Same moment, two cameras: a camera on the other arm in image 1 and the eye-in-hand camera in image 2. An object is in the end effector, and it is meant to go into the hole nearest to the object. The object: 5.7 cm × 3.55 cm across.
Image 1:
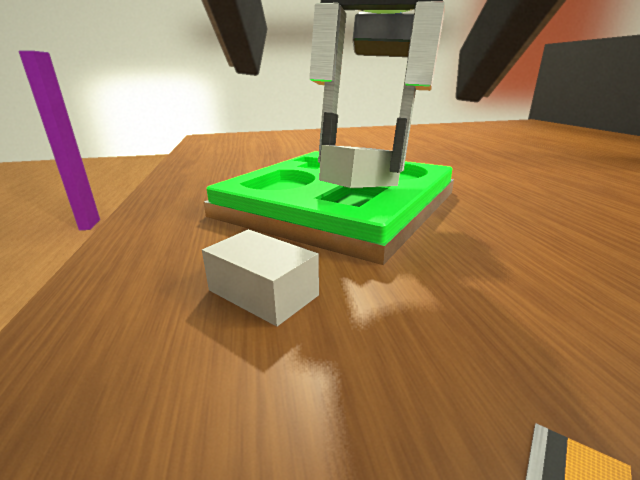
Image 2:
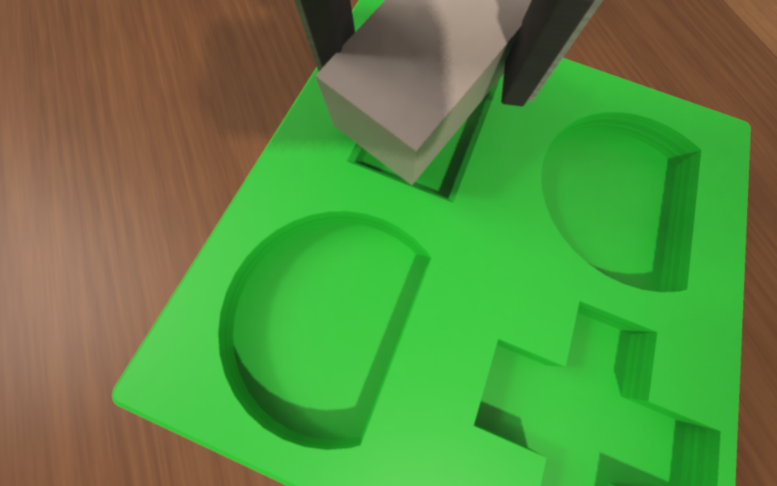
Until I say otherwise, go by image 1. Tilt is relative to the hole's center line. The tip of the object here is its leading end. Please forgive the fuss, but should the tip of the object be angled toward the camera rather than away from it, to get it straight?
No
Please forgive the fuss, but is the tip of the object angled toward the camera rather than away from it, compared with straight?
Yes
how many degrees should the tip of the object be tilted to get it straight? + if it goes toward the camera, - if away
-9°
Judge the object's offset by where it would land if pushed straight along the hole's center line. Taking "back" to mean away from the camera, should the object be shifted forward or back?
back
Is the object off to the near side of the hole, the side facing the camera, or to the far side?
near
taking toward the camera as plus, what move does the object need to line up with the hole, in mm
-2.1 mm
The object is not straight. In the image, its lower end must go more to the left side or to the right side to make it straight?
right
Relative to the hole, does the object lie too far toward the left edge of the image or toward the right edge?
It lies too far toward the right edge.
